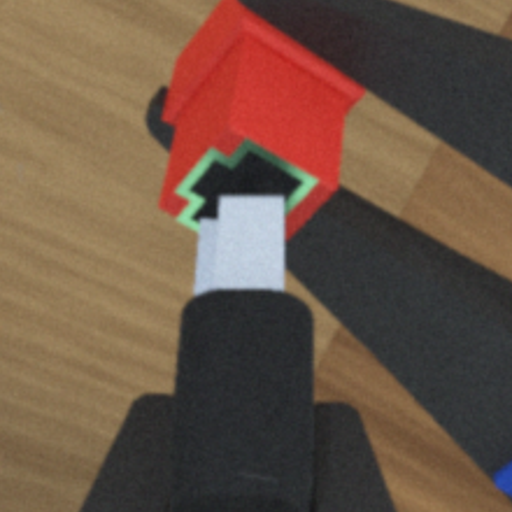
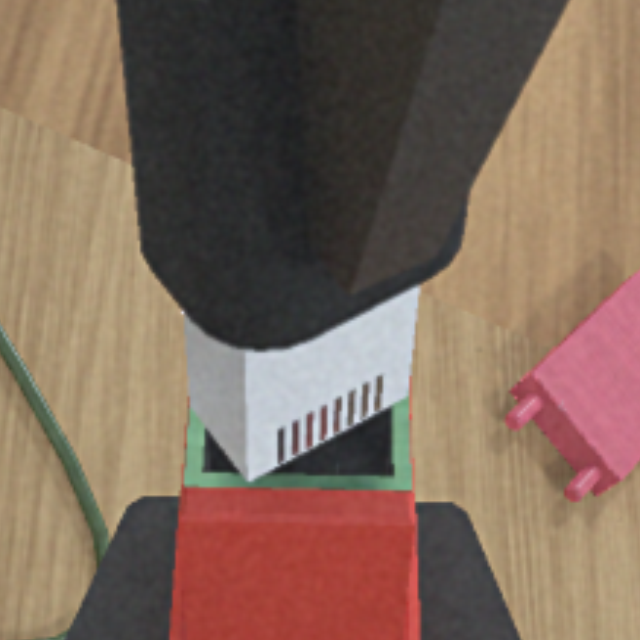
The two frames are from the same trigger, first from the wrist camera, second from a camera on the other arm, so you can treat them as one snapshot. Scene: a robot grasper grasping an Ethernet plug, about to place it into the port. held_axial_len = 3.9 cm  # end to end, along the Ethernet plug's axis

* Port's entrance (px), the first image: [245, 200]
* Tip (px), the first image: [253, 235]
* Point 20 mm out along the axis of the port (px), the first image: [223, 332]
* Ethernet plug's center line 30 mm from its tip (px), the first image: [242, 464]
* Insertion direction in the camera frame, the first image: [0.12, -0.74, 0.66]
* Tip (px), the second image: [299, 403]
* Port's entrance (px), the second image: [298, 432]
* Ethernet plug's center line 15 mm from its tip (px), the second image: [302, 237]
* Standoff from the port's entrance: 4.5 mm
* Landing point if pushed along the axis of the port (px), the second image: [298, 450]
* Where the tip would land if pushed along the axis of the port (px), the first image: [257, 207]

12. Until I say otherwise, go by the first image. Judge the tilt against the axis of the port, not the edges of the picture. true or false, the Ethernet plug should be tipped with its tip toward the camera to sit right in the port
false

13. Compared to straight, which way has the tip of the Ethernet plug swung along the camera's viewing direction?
Toward the camera

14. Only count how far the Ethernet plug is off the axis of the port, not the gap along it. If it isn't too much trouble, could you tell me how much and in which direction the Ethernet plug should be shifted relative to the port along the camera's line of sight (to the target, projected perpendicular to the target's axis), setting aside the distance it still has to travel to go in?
0.7 mm toward the camera

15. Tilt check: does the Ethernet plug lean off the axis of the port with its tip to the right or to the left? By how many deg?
Left, 4 degrees

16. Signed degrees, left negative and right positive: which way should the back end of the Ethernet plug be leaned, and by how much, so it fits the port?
-4°

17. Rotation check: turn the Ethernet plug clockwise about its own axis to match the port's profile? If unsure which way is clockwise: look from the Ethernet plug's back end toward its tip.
Yes

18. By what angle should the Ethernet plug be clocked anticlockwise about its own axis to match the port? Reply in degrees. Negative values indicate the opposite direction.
-34

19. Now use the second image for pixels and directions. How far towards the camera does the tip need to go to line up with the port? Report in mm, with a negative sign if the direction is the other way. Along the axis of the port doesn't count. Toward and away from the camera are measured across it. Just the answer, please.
-1.6

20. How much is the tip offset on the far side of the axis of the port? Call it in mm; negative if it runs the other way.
-1.6

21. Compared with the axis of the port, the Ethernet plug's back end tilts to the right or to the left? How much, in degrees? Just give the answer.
0 degrees

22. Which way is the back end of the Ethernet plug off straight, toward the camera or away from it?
Toward the camera, by 5°.

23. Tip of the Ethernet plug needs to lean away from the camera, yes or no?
No
